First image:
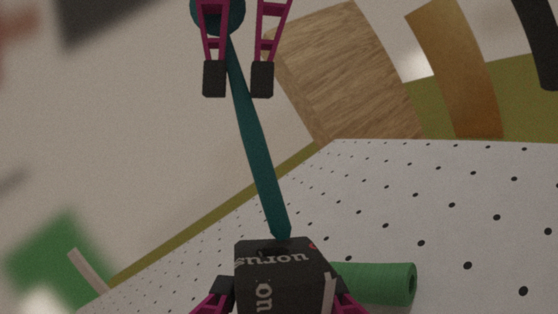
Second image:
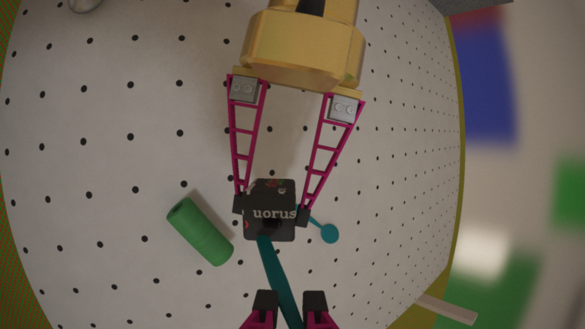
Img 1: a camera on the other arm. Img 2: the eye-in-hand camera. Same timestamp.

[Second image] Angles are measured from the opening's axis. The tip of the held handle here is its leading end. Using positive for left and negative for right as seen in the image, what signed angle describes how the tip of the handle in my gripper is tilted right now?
17°
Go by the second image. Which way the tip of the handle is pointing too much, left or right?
It points too much to the left.
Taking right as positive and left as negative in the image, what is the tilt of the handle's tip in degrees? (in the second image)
-17°
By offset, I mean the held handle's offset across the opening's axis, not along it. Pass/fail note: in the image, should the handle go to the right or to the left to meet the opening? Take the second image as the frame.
To the right
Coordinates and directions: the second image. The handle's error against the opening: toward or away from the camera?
Away
